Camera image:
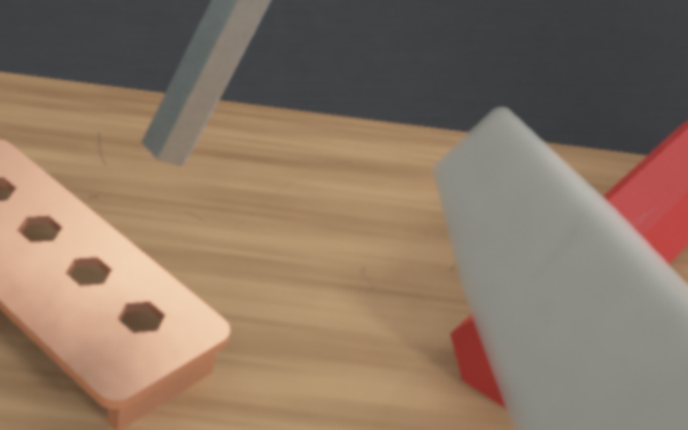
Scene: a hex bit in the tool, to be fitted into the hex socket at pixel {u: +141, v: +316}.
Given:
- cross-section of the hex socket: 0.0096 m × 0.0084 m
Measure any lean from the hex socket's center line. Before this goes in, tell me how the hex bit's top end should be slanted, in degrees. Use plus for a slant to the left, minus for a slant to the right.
+19°
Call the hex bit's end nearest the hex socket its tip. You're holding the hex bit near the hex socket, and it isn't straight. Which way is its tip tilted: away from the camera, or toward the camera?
toward
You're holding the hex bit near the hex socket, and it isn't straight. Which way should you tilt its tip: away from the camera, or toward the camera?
away
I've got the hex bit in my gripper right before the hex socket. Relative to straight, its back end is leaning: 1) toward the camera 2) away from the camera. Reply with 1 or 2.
2
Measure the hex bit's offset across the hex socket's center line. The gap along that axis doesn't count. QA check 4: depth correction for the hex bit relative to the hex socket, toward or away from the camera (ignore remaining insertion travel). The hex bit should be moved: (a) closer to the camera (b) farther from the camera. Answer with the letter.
b
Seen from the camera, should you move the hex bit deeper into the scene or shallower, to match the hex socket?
Deeper
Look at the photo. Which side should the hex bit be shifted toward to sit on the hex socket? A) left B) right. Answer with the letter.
A
